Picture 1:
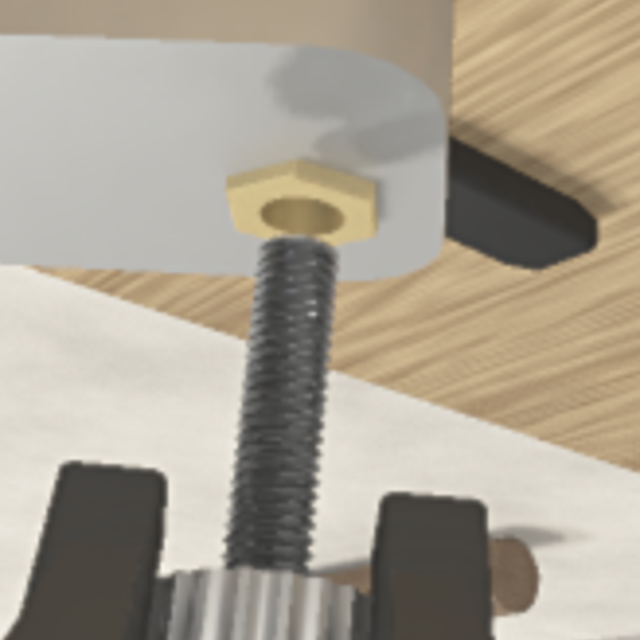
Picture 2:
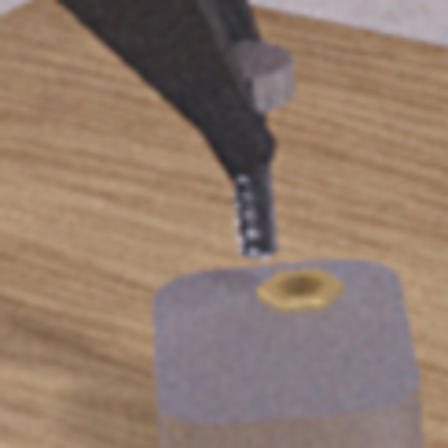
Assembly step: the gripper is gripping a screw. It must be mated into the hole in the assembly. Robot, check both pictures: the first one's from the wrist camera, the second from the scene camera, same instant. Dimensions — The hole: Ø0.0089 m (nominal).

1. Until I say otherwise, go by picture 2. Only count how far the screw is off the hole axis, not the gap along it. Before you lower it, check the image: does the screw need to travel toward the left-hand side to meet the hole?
No
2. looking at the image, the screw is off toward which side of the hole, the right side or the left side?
the left side
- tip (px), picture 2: (259, 251)
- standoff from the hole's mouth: 7.3 mm
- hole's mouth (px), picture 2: (300, 285)
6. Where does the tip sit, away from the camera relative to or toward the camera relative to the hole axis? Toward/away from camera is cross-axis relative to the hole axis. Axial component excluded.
away
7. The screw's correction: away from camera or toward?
Toward the camera.
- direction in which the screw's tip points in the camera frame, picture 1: [0.07, -0.86, 0.50]
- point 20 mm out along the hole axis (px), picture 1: (282, 404)
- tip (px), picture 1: (299, 251)
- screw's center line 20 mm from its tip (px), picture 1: (278, 456)
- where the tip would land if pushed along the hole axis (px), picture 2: (262, 286)
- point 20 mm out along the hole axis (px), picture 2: (292, 189)
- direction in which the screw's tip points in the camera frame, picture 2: [0.03, 0.84, 0.55]
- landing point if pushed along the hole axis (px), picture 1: (306, 183)
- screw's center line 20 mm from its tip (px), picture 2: (250, 155)
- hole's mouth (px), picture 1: (302, 216)
